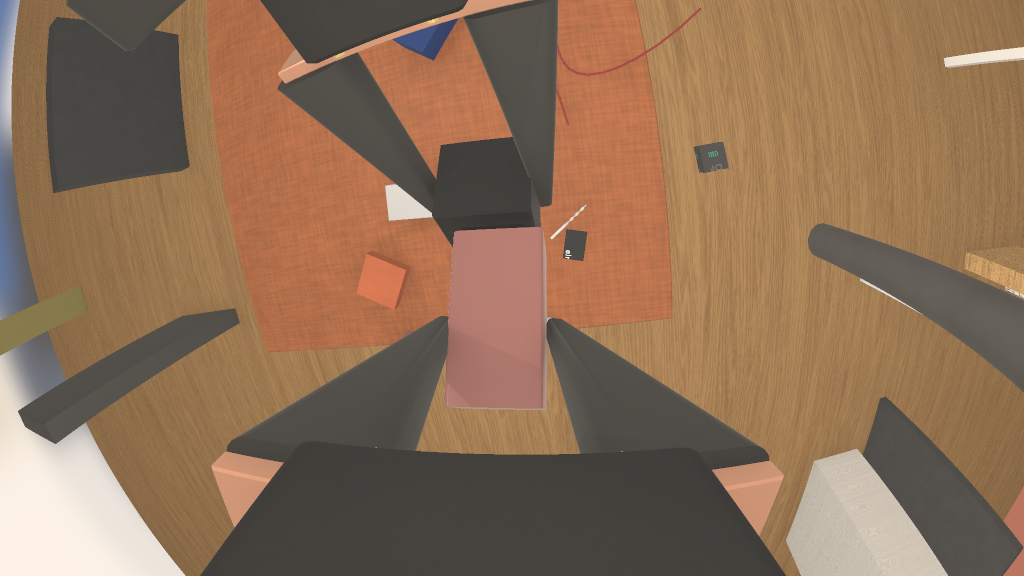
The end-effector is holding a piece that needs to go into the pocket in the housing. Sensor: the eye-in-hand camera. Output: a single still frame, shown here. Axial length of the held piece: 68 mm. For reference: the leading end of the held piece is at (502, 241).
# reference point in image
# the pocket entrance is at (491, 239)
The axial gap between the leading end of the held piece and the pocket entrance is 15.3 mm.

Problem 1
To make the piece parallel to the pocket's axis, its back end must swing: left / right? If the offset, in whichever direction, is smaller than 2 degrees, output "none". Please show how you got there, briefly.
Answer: Tip at (502, 241)
50 mm back along its center line: (498, 361)
If it were straight, that would be at (499, 360)
The difference has a component of 0.1 px left
At about 2.62 px/mm, that's 0.1 / 2.62 = 0.0 mm
Its back end leans asin(0.0 / 50) = 0° that way
Answer: none
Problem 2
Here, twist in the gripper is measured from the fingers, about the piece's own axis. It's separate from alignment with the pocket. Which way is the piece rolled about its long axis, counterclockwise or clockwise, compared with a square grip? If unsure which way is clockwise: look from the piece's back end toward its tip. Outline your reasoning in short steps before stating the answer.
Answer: Across its tip, its midline runs from (460, 243) to (544, 240)
Square in the fingers, that would run from (459, 240) to (544, 243)
So it's rolled about 9° counterclockwise
Answer: Counterclockwise
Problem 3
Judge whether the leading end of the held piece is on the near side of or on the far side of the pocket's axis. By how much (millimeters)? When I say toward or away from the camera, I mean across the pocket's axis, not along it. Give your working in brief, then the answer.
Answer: Tip at (502, 241), pocket at (491, 239)
Gap along the axis ≈ 15.3 mm
Pushed straight in, it lands at (502, 210)
Its miss has a component of 29.2 px to the near side
Scale that way ≈ 1.03 px/mm
Offset = 29.2 / 1.03 = 28.3 mm
Answer: 28.3 mm to the near side
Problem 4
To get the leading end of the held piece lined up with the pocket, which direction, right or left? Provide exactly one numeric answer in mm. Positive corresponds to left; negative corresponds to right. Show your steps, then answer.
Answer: Tip at (502, 241), pocket at (491, 239)
Gap along the axis ≈ 15.3 mm
Pushed straight in, it lands at (502, 210)
Its miss has a component of 10.4 px right
Scale that way ≈ 2.16 px/mm
Offset = 10.4 / 2.16 = 4.8 mm
Answer: 4.8
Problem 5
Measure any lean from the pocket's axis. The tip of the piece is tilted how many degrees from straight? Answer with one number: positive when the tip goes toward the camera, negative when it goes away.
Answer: +2°
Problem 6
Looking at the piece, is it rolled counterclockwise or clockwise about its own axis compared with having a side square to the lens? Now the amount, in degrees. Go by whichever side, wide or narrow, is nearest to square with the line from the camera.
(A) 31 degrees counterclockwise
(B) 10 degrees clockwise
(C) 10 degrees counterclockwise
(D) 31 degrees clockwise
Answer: C
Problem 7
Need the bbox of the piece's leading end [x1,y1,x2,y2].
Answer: [453, 226, 546, 254]
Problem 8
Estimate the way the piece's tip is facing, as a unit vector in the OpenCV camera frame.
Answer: [0.02, -0.96, 0.29]
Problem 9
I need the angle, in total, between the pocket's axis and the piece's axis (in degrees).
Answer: 2
